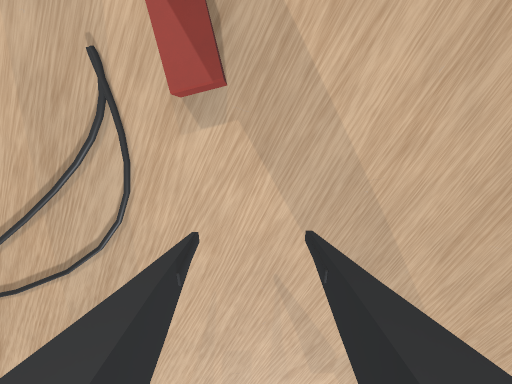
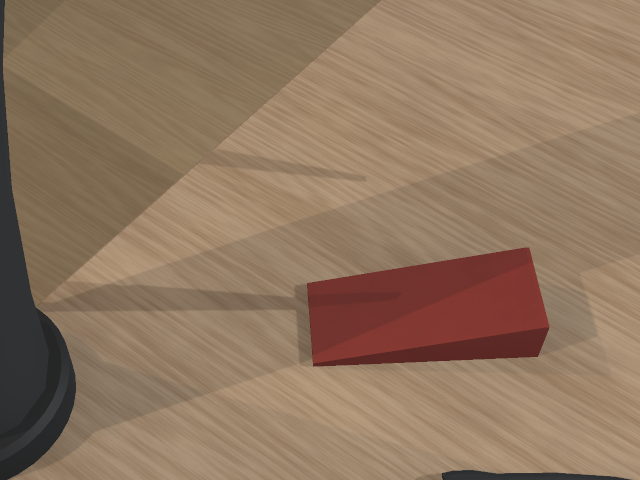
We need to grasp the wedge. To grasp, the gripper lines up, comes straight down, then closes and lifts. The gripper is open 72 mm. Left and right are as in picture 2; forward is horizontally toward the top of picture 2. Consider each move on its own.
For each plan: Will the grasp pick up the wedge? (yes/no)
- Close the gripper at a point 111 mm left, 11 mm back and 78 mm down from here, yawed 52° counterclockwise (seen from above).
no
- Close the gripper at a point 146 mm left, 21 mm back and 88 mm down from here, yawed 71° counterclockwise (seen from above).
no
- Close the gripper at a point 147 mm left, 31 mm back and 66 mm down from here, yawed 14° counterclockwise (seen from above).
no
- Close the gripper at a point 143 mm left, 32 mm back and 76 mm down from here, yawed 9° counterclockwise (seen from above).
yes
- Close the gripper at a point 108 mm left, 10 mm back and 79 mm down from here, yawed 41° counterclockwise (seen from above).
no
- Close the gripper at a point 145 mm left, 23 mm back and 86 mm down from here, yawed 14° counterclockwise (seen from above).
yes
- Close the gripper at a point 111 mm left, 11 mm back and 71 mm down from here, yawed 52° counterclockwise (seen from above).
no
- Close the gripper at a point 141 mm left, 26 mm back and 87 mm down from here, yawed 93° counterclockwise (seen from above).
no
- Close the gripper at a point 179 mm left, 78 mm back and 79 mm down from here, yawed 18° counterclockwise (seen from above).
no
